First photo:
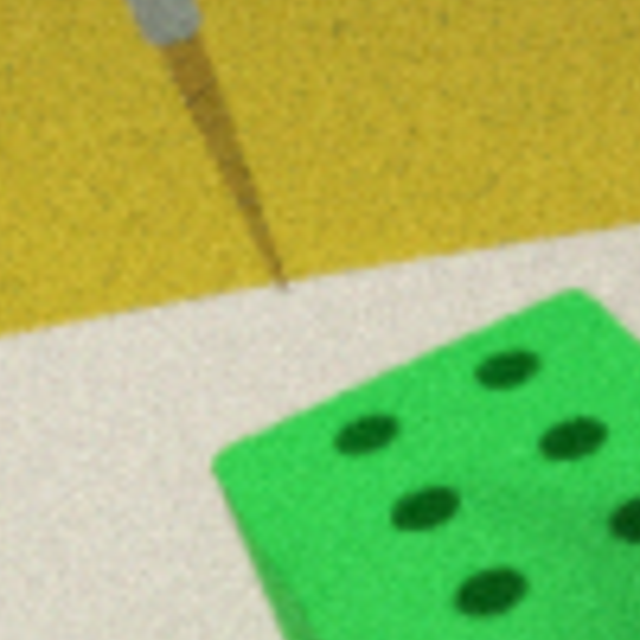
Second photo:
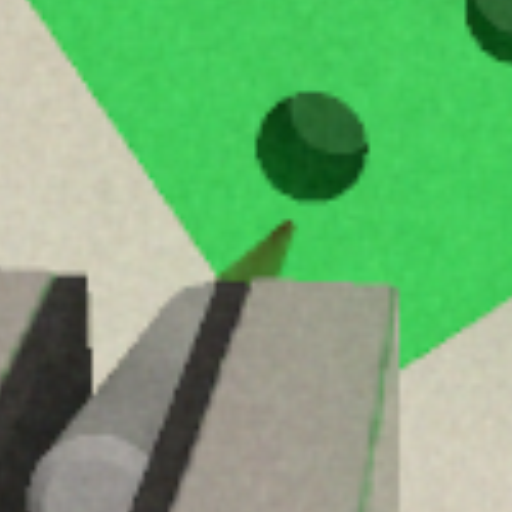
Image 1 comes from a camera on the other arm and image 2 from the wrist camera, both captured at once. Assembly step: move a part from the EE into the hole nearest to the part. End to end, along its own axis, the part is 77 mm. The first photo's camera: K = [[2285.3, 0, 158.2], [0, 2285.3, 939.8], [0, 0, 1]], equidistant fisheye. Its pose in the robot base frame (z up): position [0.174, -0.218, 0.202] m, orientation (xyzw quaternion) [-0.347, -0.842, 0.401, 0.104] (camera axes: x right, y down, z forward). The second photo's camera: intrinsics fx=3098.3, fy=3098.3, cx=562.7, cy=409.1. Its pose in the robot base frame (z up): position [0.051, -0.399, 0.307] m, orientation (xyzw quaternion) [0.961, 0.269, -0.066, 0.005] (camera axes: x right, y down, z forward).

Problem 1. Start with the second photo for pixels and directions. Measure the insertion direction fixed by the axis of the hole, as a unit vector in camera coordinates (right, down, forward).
[-0.01, -0.19, 0.98]

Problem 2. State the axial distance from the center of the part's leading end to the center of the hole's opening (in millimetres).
22.6 mm

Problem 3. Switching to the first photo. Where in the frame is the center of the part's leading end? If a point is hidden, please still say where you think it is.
[287, 293]

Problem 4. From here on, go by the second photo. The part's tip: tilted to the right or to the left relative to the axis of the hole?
right

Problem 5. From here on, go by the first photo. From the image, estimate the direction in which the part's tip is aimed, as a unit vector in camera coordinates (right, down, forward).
[0.38, 0.69, 0.61]

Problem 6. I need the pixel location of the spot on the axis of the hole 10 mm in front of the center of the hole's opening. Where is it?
[343, 372]

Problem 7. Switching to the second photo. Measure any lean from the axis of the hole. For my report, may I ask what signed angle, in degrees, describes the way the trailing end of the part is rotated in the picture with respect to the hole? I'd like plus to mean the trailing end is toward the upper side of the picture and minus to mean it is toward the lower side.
-3°

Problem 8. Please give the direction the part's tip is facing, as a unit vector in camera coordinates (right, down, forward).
[0.04, -0.24, 0.97]

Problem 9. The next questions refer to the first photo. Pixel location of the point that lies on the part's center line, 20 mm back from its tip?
[228, 156]

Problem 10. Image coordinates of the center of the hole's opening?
[366, 434]

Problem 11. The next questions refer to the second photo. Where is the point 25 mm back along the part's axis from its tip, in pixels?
[240, 296]

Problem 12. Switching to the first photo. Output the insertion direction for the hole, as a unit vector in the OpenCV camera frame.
[0.34, 0.66, 0.67]

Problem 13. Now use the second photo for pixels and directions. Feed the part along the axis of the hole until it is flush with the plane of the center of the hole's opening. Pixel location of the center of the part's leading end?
[309, 190]

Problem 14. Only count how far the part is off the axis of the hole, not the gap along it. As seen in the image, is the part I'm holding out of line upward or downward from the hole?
downward

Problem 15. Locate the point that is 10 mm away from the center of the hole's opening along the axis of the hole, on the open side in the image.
[303, 161]

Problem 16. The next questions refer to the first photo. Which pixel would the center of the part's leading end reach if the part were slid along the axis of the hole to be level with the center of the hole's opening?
[341, 436]

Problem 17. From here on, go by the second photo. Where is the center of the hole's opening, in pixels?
[311, 147]

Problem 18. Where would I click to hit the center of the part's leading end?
[288, 227]
